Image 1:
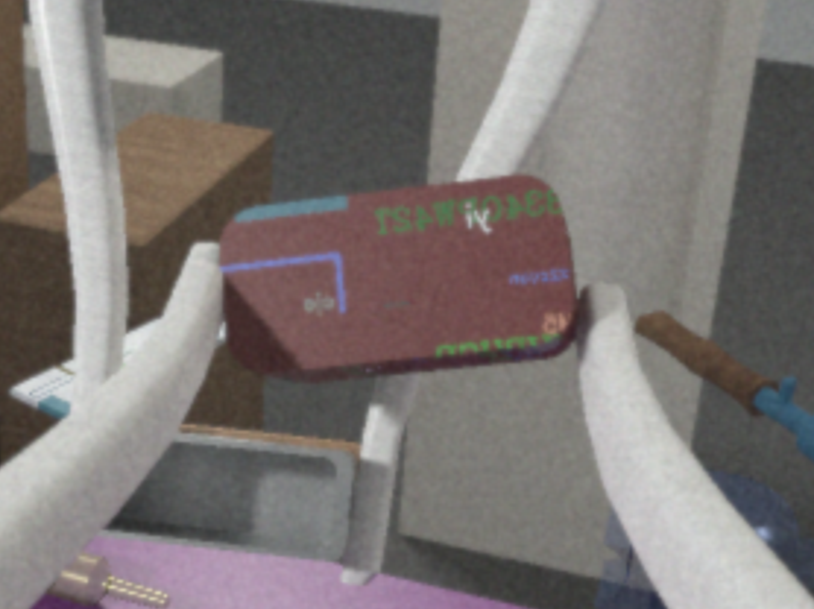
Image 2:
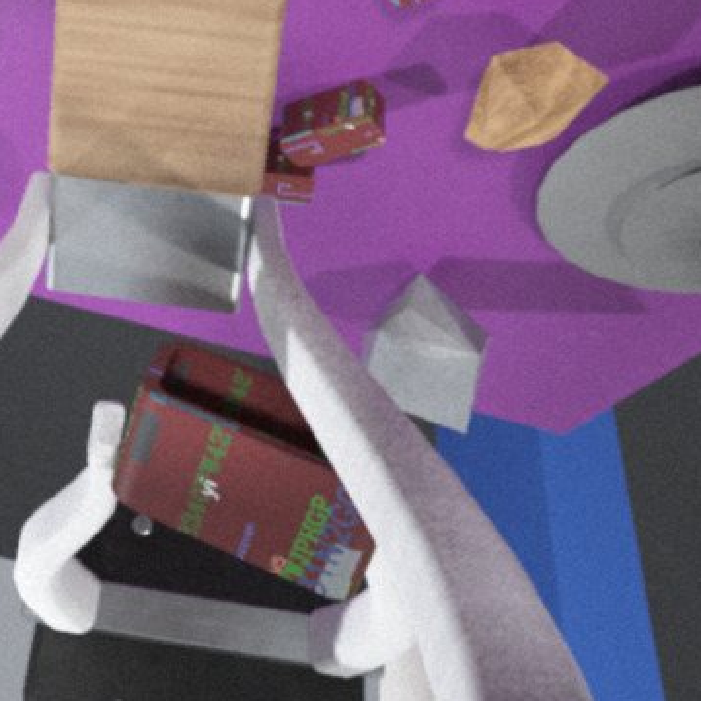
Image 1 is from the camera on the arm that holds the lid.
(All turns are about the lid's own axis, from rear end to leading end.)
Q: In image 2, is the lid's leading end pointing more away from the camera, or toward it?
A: Toward
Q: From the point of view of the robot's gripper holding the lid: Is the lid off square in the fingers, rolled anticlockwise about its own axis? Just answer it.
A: Yes
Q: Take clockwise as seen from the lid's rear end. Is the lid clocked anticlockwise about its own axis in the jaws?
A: Yes
